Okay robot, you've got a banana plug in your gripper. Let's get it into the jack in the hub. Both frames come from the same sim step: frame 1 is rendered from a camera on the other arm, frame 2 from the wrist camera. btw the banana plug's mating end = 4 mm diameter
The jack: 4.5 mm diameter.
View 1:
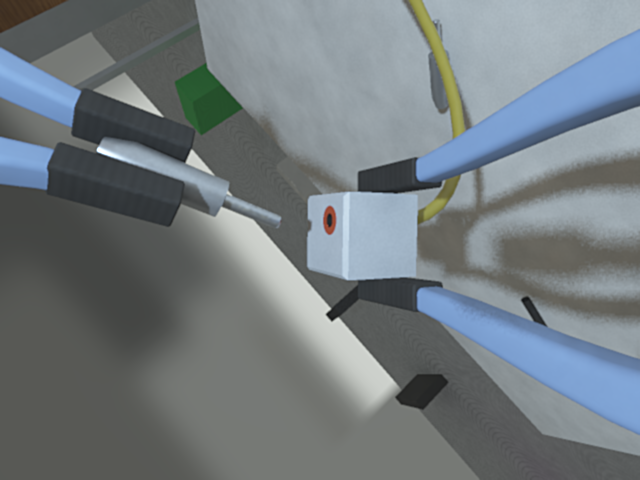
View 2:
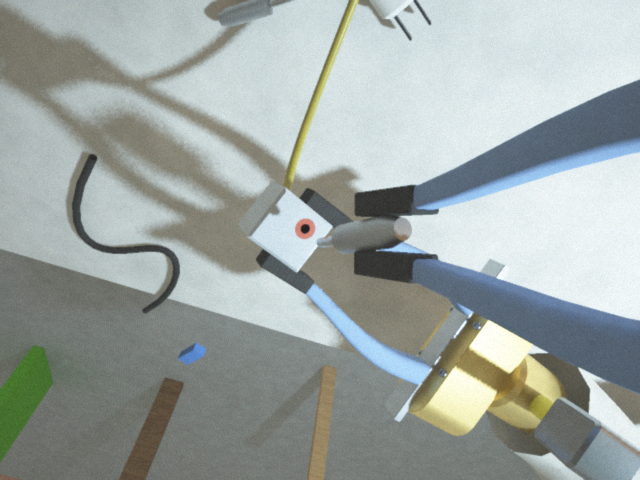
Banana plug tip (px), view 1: (279, 223)
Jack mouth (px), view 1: (329, 220)
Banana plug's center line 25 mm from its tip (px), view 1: (197, 189)
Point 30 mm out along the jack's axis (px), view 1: (235, 219)
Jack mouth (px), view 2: (305, 228)
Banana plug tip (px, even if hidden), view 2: (320, 242)
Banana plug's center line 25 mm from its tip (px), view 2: (355, 237)
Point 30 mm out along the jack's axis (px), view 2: (329, 246)
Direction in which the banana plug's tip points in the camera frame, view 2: [-0.49, 0.09, 0.87]
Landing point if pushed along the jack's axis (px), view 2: (306, 233)
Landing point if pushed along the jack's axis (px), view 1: (332, 223)

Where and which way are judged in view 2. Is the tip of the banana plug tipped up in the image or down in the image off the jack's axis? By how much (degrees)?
18 deg down

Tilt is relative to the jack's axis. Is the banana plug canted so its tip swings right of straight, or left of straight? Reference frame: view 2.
Left

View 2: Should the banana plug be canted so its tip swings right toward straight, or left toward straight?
Right

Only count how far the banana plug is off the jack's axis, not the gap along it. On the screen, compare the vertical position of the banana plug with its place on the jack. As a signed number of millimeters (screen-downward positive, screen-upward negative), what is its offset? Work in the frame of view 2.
+1.9 mm
